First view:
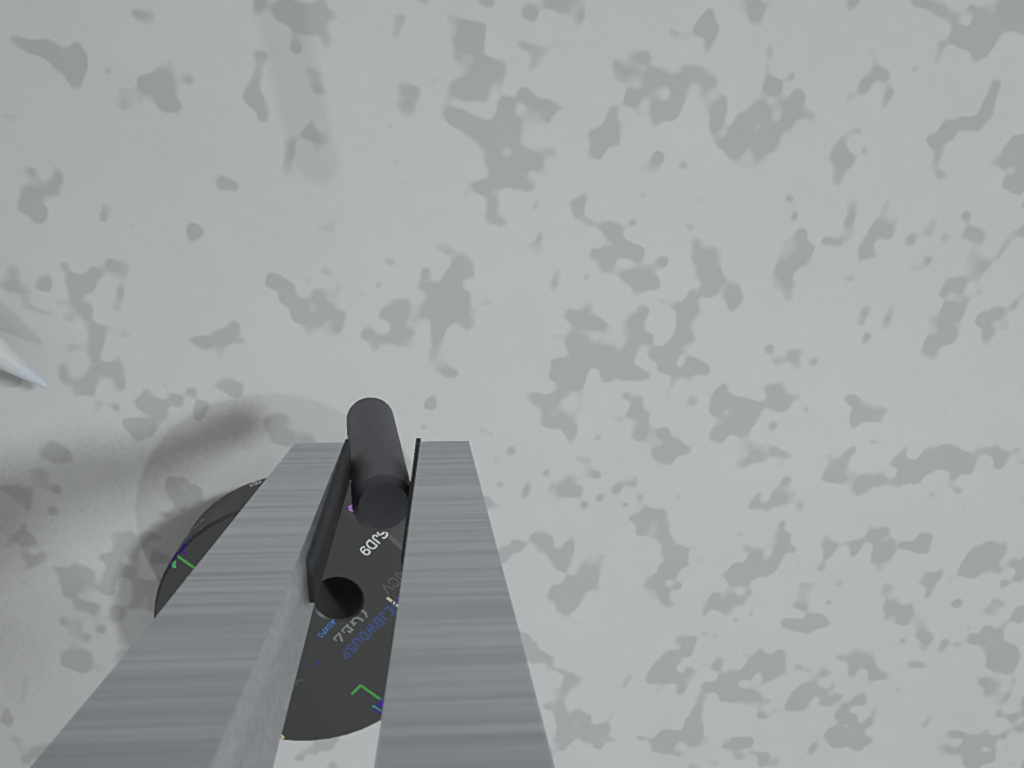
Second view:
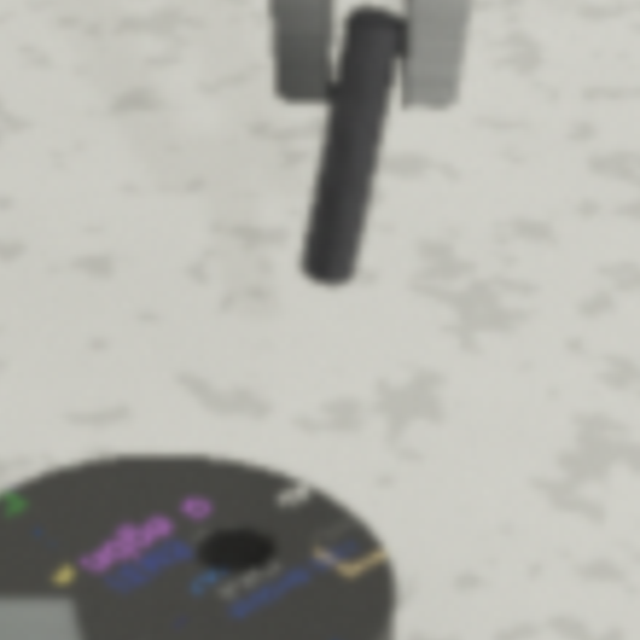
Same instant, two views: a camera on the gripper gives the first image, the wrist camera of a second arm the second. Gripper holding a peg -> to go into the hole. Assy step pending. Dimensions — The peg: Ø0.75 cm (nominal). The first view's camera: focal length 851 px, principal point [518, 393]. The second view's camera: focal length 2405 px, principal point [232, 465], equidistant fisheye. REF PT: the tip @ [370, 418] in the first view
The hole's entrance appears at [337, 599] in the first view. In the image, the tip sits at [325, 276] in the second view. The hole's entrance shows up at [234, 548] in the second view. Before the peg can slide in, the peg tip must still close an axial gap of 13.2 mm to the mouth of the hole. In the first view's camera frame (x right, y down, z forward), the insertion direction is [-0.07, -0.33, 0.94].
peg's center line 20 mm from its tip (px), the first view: [376, 461]
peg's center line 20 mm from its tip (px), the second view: [354, 131]
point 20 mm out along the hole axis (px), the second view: [236, 399]
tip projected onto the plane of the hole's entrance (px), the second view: [322, 366]
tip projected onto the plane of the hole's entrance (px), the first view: [377, 391]
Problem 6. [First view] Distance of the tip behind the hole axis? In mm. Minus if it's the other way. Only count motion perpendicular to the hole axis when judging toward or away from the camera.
-42.4
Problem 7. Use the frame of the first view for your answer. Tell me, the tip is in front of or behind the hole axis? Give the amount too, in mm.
42.4 mm in front
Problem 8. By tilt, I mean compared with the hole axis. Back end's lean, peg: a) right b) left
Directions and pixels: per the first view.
a
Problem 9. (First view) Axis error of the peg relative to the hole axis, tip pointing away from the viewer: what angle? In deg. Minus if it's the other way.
6
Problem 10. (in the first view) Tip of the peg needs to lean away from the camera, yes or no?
No
